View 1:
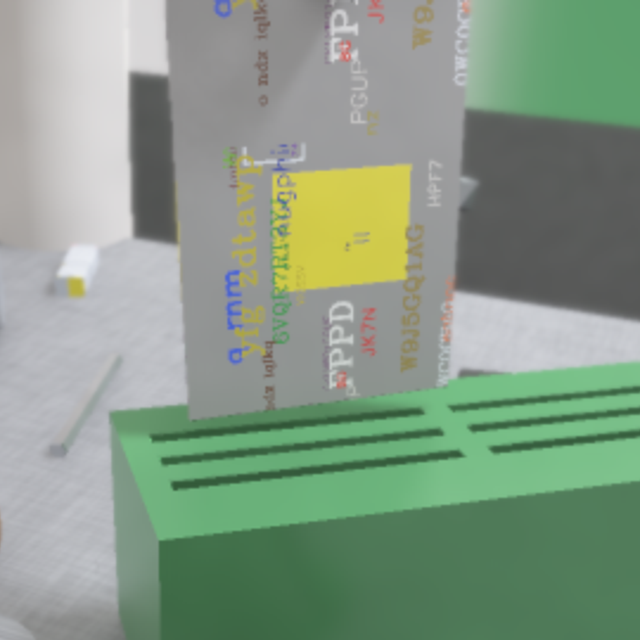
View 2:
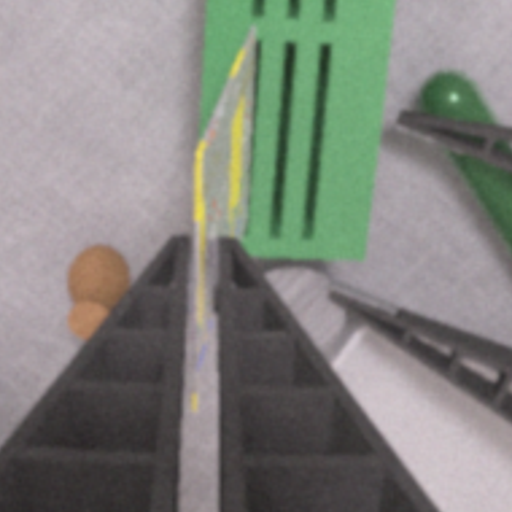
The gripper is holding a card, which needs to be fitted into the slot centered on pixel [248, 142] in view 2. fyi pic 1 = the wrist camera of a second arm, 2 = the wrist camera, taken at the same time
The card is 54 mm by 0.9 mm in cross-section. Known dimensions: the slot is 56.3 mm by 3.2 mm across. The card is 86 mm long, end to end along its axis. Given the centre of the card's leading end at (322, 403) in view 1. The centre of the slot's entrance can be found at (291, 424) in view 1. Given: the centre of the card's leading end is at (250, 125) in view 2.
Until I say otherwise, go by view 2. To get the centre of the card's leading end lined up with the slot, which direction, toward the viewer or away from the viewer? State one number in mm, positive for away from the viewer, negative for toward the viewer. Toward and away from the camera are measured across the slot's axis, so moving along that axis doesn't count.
+6
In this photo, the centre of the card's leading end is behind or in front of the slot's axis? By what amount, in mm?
6 mm in front
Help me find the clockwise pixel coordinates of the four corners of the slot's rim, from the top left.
(249, 39), (262, 40), (247, 237), (236, 236)
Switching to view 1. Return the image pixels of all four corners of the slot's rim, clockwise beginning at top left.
(149, 434), (420, 407), (426, 414), (152, 442)
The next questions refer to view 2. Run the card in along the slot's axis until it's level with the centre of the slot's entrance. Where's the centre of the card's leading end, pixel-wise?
(249, 120)
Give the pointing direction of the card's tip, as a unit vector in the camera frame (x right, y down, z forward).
[0.11, -0.36, 0.93]
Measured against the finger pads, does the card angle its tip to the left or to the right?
Right
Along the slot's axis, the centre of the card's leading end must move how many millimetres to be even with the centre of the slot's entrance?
4 mm
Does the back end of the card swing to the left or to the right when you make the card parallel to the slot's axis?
Right
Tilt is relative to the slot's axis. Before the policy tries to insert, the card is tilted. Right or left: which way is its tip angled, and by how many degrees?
Right, 8 degrees
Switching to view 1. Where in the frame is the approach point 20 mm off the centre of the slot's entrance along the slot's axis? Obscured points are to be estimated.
(297, 327)
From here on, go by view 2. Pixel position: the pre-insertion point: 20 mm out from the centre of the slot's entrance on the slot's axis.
(251, 170)
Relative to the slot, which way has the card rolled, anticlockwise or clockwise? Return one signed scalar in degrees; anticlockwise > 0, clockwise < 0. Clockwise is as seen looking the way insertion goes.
+1
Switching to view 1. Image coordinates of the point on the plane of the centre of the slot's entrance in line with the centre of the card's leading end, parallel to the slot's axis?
(320, 420)
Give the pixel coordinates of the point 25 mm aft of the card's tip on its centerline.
(322, 273)
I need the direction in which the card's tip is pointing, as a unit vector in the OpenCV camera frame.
[0.03, 0.89, 0.46]
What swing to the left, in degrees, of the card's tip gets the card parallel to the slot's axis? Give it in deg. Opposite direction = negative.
+4
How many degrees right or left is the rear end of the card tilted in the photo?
4° left.
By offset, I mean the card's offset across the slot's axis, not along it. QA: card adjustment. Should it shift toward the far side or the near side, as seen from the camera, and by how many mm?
Near side, 2 mm
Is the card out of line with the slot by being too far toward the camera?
No
